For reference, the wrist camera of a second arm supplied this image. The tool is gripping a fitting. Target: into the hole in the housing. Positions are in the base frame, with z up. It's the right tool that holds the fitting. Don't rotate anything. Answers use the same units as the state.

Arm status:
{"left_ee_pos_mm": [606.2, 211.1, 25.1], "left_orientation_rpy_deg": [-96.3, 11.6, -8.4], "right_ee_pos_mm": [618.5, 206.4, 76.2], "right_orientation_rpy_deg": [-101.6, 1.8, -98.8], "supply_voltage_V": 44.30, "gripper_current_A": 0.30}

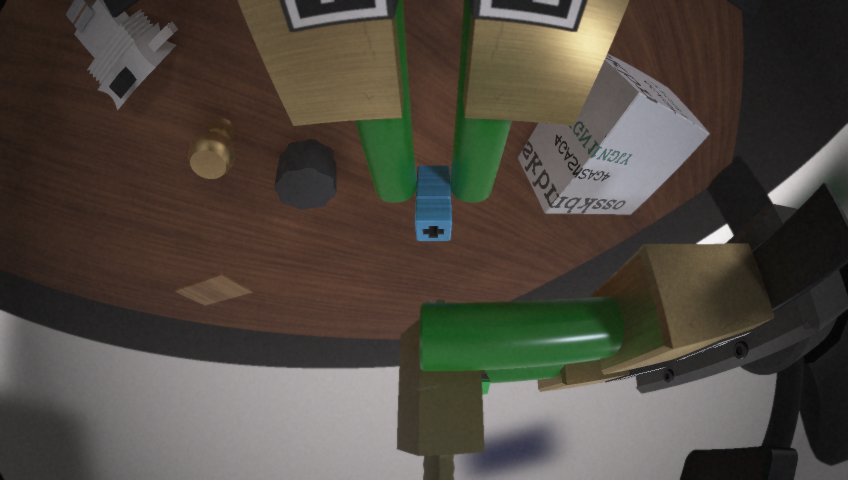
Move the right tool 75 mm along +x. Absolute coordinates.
[693.5, 206.4, 76.2]
